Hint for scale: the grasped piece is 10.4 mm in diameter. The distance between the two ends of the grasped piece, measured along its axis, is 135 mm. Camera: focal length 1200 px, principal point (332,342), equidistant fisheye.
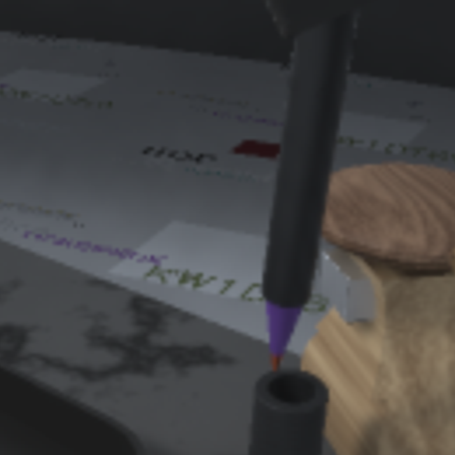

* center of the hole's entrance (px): (292,388)
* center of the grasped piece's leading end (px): (274,369)
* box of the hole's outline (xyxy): [267, 374, 316, 403]
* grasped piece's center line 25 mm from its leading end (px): (288,277)
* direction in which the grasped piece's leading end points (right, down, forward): [-0.14, 0.76, 0.64]
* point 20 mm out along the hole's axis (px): (300,311)
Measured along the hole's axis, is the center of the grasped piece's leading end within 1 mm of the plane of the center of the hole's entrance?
no
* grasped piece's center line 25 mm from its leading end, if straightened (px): (284,268)
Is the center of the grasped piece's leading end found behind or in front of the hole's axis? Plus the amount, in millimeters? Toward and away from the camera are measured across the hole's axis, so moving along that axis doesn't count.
0.8 mm in front
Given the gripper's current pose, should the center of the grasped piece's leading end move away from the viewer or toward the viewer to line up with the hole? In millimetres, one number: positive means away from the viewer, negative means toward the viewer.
0.8
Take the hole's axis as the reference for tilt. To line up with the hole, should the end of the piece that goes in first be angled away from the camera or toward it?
toward
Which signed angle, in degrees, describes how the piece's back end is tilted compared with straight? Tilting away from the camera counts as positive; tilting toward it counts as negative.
-7°
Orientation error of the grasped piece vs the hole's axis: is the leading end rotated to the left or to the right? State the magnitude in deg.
2° left
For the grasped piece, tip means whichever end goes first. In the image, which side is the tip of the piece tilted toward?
Left
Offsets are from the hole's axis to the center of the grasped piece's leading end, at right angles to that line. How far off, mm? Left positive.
4.1 mm
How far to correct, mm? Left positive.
-4.1 mm
